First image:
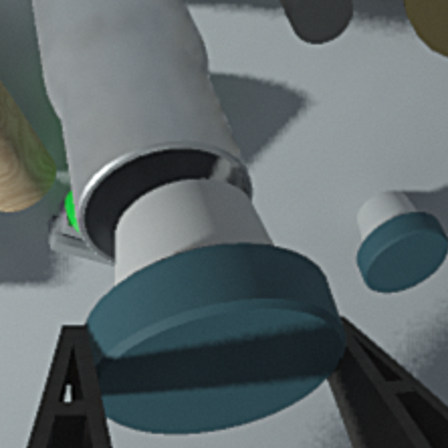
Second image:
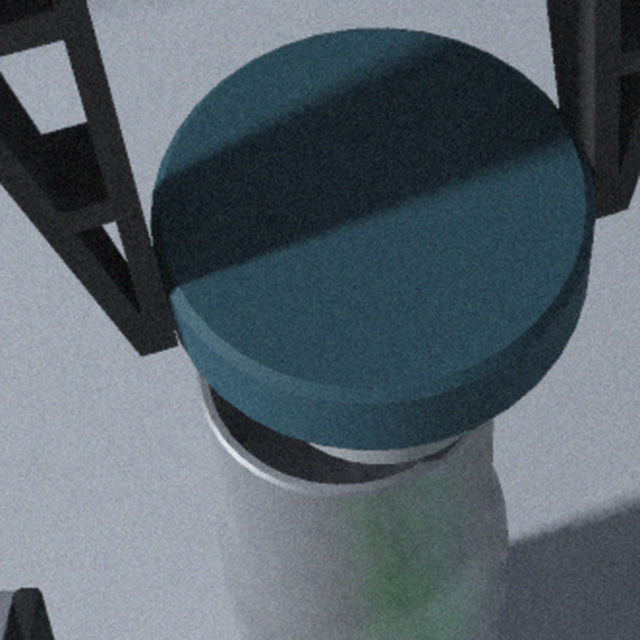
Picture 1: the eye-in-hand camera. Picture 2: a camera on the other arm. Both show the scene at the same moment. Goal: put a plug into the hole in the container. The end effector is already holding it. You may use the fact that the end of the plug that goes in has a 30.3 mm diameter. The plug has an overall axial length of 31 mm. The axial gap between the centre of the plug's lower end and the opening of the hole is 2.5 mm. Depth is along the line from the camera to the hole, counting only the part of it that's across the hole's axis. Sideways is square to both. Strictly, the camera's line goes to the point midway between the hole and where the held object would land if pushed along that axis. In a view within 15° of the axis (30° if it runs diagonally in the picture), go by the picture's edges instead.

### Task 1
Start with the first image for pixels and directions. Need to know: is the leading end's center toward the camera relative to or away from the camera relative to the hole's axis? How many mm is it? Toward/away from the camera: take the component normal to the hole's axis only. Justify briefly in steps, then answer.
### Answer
The first image: leading end at (186, 229), hole at (166, 211)
The second image: leading end at (382, 352), hole at (345, 357)
Let g be the gap along the axis, d the offset away from the first image's camera, and s the offset to the right in the first image
s ≈ 2.6 mm
In the first image it looks 4.1 mm out along the axis: 0.74 g + 0.67 d - 0.01 s = 4.1
In the second image it looks 0.1 mm out along the axis: 0.5 g - 0.72 d + 0.48 s = 0.1
Solving: g = 2.5 mm, d = 3.4 mm
So: away, 3.4 mm

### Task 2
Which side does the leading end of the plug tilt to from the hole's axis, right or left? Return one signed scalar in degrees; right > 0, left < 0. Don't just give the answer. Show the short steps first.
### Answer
Leading end at (186, 229)
30 mm back along its center line: (218, 374)
If it were straight, that would be at (221, 370)
The difference has a component of 3.5 px left
At about 6.25 px/mm, that's 3.5 / 6.25 = 0.6 mm
Its rear end leans asin(0.6 / 30) = 1° that way, so its leading end points right
So: 1

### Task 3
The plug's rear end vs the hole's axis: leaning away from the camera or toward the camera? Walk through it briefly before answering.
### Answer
If it were straight, the plug would be seen about 50° from end-on
It's seen about 52° from end-on
Its rear end leans 52 - 50 = 2° away from the camera, so its leading end points toward the camera
So: away
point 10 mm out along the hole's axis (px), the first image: (177, 253)
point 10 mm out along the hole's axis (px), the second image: (340, 309)
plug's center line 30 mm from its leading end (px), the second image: (373, 203)
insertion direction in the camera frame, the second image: [0.02, 0.62, 0.79]
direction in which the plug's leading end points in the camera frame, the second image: [0.02, 0.59, 0.81]
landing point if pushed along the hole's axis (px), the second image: (383, 363)
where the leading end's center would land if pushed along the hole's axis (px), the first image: (183, 219)

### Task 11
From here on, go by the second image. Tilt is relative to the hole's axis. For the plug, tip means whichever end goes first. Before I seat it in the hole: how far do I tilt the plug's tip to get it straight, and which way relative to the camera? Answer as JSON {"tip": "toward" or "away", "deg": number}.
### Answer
{"tip": "toward", "deg": 2}

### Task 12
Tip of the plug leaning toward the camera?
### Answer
No

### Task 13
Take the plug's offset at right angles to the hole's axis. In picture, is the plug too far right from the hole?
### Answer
Yes

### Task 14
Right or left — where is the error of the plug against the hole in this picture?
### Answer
Right
